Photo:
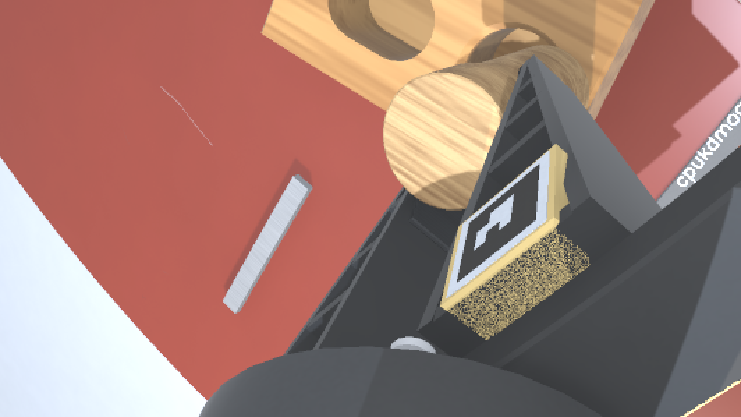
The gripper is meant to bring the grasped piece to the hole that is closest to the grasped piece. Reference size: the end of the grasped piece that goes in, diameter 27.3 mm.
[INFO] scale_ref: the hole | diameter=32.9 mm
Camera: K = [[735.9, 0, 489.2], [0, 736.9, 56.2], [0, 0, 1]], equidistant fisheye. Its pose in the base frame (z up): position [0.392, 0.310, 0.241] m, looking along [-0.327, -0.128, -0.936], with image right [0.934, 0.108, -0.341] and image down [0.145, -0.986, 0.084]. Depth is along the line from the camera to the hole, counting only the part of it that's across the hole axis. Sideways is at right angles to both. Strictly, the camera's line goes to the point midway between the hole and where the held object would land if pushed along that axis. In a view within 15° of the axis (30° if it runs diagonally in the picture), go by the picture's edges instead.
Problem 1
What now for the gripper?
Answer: Tilt the grasped piece's rear end 3° closer to the camera, pivoting on its tip. Shift the grasped piece 6 mm up in the image and 10 mm farther from the camera. Then push it straight in.

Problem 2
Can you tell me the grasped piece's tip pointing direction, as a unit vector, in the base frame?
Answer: [0.03, 0.04, -1.00]

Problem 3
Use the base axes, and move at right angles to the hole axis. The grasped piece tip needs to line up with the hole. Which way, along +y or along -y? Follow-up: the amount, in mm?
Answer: 0 mm

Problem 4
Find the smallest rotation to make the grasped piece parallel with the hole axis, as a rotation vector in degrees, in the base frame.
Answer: [-2, 2, 0]

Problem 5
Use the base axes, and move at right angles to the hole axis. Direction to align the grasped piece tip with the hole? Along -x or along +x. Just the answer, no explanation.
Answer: -x
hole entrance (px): (510, 83)
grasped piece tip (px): (544, 90)
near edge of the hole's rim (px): (558, 62)
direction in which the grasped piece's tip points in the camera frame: [0.38, -0.11, 0.92]
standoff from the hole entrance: 2 mm
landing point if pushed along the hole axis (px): (547, 89)
